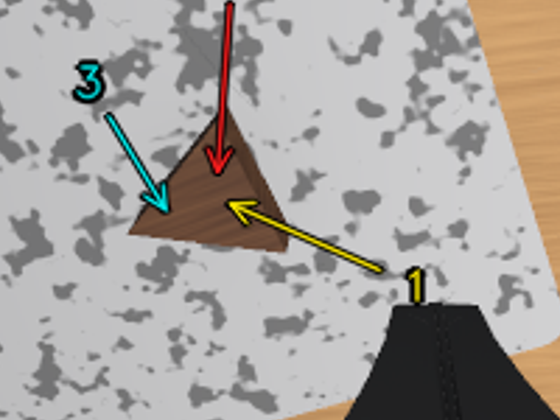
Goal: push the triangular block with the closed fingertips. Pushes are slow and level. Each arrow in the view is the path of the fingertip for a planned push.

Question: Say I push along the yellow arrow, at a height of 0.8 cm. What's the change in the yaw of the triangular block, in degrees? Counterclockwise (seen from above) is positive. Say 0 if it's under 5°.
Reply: -22
